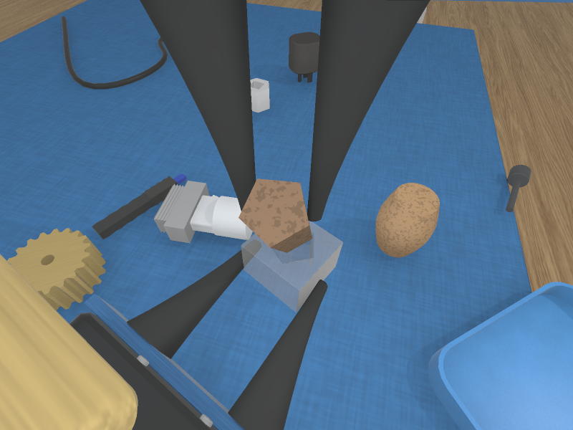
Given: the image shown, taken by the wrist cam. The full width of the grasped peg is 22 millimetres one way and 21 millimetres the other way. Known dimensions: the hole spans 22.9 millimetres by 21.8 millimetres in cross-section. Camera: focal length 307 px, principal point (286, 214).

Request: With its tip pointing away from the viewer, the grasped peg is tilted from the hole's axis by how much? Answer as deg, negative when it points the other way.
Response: 32

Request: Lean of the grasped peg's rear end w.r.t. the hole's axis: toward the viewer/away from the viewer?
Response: toward

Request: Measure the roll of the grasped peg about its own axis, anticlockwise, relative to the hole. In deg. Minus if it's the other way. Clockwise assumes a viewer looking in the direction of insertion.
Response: 14

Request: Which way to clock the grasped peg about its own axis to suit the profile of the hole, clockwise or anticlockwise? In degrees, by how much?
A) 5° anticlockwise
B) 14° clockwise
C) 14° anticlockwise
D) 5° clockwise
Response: B

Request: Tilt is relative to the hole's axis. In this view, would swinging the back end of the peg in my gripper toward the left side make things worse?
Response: Yes

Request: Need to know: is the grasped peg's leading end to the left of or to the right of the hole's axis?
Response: left

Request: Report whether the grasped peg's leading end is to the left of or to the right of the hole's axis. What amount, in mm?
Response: 2 mm left

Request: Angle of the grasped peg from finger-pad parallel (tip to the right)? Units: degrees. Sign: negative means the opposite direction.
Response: 7

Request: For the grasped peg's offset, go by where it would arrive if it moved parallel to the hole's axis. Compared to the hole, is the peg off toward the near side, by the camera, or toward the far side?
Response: Toward the far side, 1 mm.

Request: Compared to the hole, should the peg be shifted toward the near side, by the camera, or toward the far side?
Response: Toward the near side, 1 mm.

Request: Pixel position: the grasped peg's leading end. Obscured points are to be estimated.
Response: (289, 228)

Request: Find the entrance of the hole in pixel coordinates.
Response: (292, 243)

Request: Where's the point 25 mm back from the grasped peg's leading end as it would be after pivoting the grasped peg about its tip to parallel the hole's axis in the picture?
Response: (293, 190)

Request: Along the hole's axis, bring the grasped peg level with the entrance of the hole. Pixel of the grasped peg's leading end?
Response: (288, 241)

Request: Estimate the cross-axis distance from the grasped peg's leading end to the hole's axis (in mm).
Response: 2

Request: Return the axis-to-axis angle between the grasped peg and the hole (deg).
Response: 33
